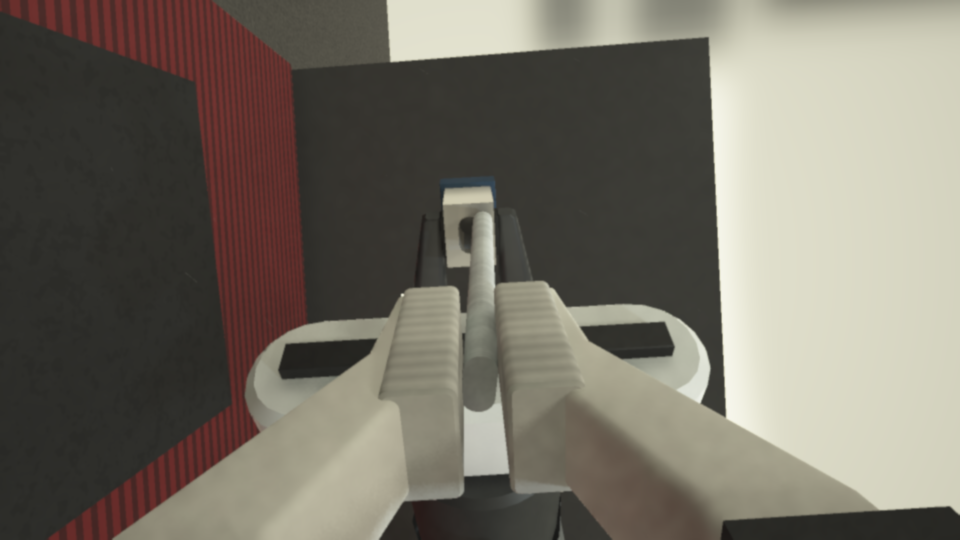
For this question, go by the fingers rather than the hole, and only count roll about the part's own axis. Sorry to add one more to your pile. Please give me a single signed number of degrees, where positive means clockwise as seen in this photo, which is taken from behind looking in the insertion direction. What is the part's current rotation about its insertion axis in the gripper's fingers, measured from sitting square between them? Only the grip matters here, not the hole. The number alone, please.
7
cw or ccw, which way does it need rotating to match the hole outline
ccw
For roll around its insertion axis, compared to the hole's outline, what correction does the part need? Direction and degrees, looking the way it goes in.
Counterclockwise 7°
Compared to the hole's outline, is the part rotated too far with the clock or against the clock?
with
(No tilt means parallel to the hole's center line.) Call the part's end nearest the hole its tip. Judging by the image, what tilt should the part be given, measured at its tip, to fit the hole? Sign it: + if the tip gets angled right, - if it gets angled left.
-2°
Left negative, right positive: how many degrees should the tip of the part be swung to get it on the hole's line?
-2°
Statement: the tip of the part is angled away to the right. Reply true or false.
true
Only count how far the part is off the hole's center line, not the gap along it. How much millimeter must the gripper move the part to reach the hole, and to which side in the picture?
3.3 mm to the left
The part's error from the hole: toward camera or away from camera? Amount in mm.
Toward camera, 2.4 mm.
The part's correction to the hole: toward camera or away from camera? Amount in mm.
Away from camera, 2.4 mm.
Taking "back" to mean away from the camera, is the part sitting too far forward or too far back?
too far forward
